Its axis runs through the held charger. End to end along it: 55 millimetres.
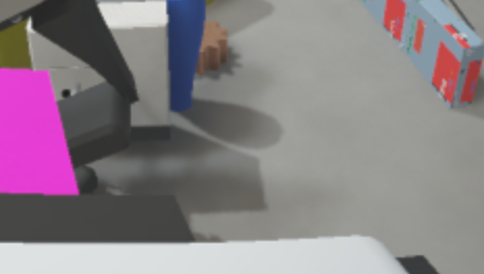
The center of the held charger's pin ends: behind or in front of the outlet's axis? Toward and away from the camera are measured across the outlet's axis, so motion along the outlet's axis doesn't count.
in front
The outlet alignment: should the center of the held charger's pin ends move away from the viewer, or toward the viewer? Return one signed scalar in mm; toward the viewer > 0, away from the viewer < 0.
-12
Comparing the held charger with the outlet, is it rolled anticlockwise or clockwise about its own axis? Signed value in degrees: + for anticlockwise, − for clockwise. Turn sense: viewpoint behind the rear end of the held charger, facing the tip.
24
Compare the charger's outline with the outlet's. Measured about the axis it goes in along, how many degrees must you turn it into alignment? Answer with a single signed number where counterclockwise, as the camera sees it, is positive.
-24 degrees
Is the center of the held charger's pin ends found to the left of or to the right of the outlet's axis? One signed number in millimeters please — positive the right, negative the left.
3
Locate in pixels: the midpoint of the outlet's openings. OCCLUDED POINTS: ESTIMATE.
(86, 93)
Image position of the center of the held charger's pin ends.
(93, 77)
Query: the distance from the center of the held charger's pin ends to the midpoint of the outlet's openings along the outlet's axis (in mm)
4
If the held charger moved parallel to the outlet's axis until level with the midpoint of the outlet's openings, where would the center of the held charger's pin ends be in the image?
(94, 73)
